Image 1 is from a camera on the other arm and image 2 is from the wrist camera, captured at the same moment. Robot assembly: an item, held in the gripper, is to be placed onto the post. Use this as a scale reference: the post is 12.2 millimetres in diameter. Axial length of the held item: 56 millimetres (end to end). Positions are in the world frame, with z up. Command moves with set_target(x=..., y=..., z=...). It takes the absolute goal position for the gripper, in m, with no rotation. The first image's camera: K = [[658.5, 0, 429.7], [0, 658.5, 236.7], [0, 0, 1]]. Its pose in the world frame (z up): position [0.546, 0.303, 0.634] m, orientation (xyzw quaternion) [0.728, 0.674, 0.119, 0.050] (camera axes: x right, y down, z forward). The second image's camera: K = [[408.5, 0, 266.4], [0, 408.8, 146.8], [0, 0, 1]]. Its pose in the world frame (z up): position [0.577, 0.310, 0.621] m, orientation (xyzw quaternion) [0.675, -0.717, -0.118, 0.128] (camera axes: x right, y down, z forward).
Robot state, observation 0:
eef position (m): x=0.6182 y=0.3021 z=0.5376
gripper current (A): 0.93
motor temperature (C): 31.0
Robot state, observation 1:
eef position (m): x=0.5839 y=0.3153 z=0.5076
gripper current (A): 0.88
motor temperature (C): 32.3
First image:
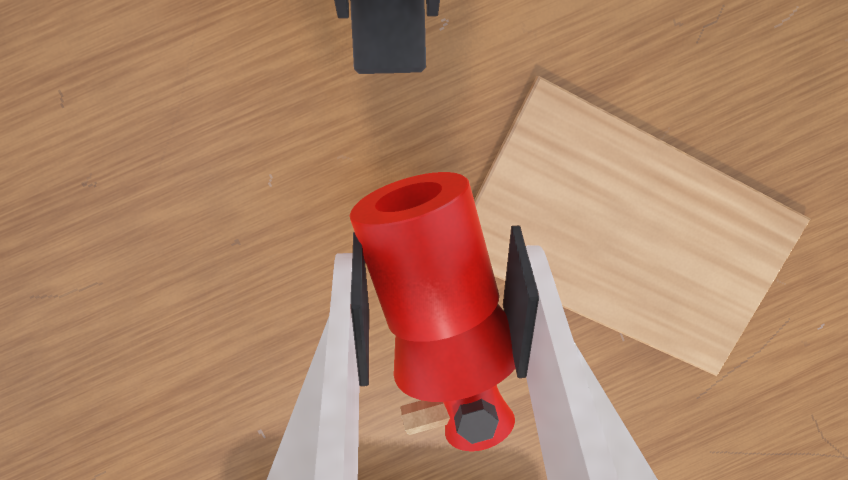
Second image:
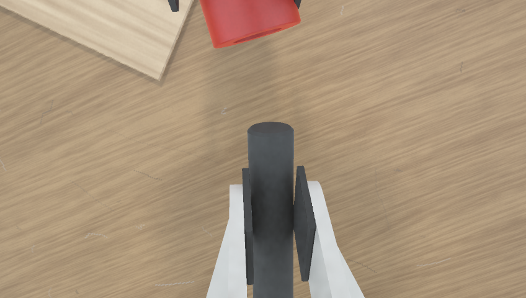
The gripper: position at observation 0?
x=0.6182 y=0.3021 z=0.5376
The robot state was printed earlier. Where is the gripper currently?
x=0.5839 y=0.3153 z=0.5076
